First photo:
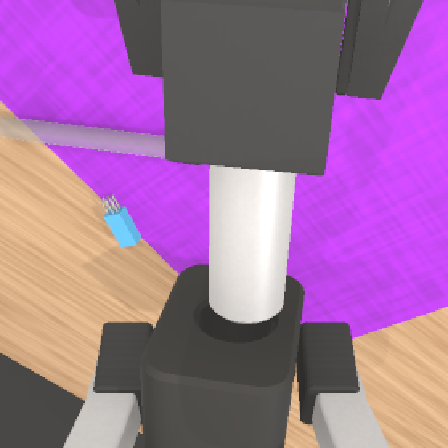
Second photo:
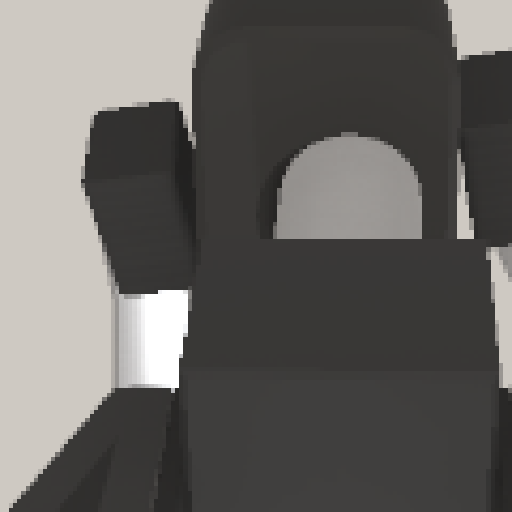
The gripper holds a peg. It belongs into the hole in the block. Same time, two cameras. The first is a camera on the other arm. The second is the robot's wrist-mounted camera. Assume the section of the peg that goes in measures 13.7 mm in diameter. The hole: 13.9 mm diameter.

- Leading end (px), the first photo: [245, 308]
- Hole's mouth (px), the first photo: [235, 316]
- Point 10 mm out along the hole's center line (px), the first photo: [239, 269]
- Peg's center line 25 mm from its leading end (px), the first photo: [252, 184]
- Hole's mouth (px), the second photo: [336, 216]
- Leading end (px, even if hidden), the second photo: [350, 192]
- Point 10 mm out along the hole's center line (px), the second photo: [335, 256]
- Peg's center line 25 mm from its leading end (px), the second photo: [346, 315]
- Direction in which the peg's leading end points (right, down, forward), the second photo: [0.02, -0.55, 0.84]
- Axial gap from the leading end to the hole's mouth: 0 mm
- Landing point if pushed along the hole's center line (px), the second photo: [350, 190]
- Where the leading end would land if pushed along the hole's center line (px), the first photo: [245, 310]

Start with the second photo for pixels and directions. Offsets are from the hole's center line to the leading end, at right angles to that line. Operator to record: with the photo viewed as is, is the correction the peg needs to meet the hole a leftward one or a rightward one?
Leftward

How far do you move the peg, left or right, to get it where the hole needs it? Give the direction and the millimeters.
1 mm left

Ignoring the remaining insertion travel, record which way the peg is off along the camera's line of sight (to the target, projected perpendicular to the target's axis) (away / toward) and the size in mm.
Toward, 3 mm

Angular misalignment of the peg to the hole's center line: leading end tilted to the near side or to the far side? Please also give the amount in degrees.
3.4 degrees to the near side

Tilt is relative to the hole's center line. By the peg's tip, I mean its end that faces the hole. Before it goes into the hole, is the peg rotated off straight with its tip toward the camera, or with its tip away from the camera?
It's rotated with its tip toward the camera.
